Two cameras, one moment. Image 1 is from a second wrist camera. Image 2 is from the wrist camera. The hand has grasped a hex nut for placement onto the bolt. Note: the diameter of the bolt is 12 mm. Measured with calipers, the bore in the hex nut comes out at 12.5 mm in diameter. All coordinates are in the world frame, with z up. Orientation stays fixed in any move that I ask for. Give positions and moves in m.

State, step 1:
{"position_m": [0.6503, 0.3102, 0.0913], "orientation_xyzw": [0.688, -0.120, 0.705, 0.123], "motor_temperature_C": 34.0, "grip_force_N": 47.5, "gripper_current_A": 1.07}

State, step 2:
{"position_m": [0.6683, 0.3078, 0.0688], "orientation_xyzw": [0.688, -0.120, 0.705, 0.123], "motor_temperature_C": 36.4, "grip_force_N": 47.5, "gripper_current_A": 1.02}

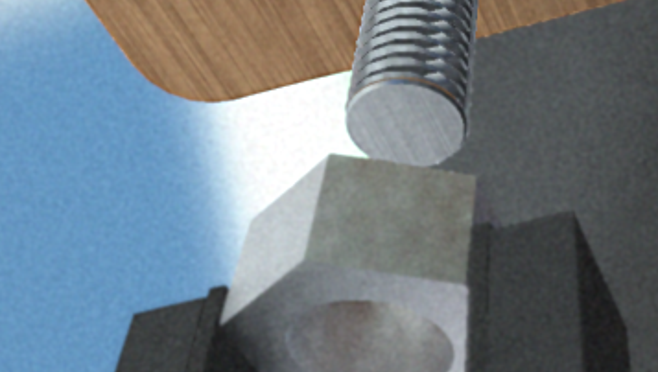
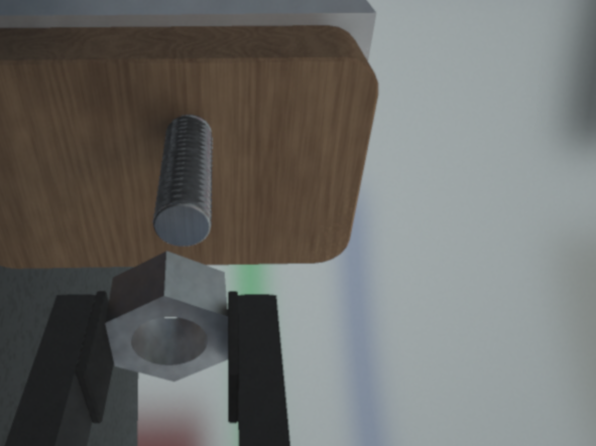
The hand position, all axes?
[0.6683, 0.3078, 0.0688]
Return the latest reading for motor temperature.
36.4 C
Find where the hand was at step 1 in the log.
[0.6503, 0.3102, 0.0913]
